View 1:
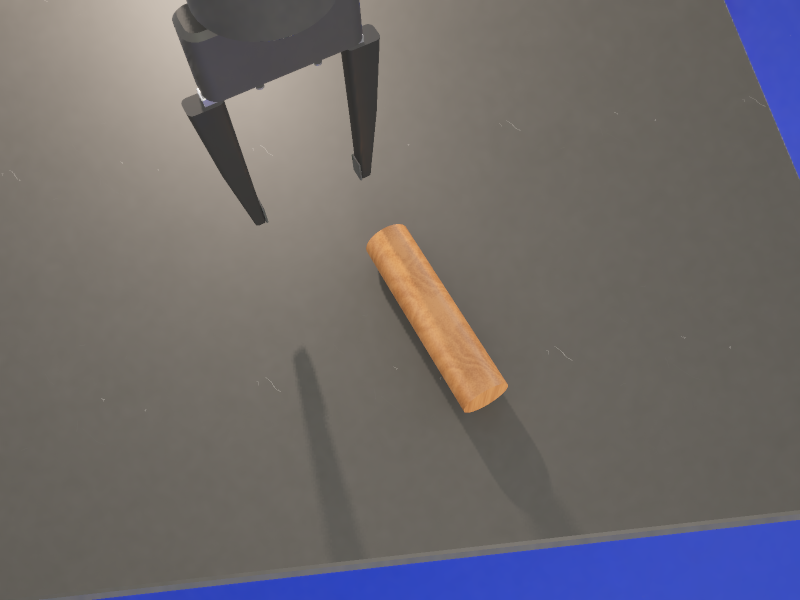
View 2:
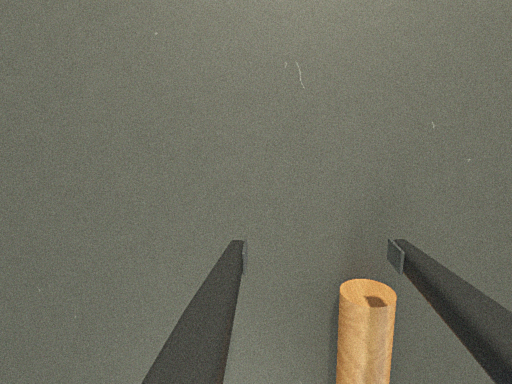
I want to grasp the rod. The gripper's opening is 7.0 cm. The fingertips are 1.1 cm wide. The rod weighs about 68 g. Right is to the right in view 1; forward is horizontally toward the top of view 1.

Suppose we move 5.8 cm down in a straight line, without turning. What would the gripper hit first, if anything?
The table
